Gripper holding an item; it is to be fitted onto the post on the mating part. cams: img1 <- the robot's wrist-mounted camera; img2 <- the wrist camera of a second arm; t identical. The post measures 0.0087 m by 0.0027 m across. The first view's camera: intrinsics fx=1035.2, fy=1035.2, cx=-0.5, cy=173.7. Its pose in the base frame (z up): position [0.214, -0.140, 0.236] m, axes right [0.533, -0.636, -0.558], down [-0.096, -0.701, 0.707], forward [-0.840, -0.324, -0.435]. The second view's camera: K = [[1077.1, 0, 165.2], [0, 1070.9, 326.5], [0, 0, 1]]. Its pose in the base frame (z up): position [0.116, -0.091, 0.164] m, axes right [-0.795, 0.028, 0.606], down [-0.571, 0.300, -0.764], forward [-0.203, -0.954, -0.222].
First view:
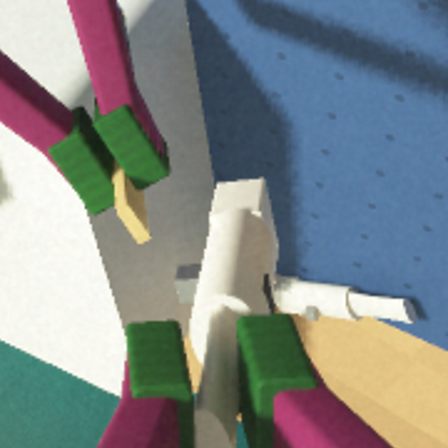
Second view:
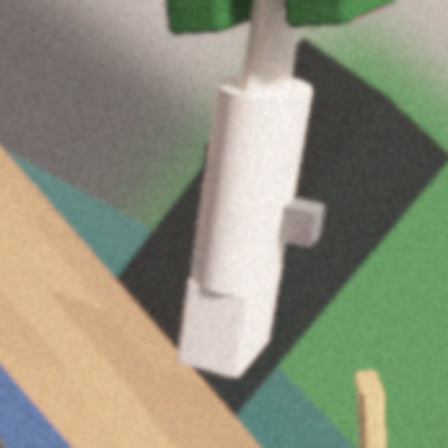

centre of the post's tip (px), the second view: x=369, y=382
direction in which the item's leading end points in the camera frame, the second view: [-0.12, 0.91, 0.40]
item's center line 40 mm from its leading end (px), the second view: x=267, y=71
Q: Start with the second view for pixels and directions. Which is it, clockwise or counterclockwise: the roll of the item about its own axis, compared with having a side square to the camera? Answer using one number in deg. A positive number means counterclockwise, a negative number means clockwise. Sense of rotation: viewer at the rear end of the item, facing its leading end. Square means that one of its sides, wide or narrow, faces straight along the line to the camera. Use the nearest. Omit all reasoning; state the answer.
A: -15
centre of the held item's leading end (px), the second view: x=223, y=351
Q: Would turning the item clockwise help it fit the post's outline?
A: No.
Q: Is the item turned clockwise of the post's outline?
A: Yes.
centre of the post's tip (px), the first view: x=133, y=224
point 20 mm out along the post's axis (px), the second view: x=364, y=239
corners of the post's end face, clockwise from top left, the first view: x=115, y=211, x=127, y=204, x=151, y=238, x=139, y=244
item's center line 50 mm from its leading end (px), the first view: x=220, y=390
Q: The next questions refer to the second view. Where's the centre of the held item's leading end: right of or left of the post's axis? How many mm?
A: left, 20 mm
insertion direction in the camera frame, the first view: [0.05, -0.46, 0.89]
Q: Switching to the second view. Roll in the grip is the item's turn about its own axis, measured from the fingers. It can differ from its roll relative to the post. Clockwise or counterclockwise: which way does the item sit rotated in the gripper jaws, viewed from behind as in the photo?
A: Counterclockwise
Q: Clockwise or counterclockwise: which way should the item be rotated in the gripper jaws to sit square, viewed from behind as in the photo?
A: Clockwise
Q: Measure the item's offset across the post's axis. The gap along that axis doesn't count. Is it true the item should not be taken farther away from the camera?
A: Yes
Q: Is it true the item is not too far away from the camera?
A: No
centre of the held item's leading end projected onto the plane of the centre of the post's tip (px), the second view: x=225, y=371
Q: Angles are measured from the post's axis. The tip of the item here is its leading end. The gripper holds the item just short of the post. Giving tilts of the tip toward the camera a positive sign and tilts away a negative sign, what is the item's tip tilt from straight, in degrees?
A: -5°
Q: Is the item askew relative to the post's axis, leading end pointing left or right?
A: left
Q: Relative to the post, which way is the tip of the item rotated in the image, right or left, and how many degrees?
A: Left, 12 degrees
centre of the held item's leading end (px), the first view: x=247, y=215
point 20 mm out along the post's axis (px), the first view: x=140, y=282
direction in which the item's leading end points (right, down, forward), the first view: [0.28, -0.47, 0.83]
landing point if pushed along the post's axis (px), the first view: x=245, y=207
